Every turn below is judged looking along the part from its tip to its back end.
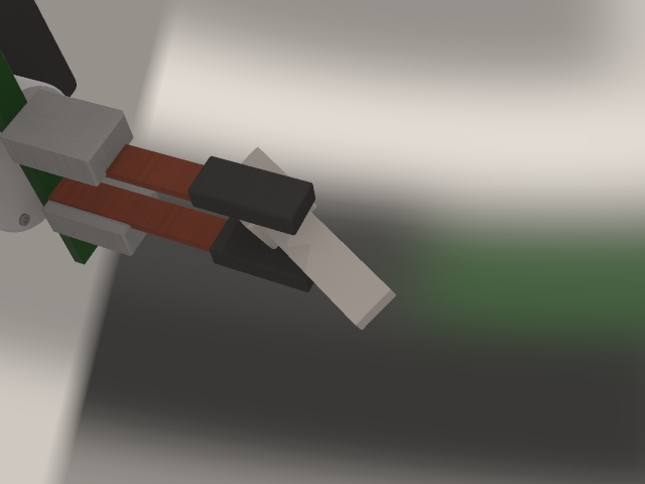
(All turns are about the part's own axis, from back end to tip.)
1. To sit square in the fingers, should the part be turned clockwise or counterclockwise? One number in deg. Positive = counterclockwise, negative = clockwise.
-20.5
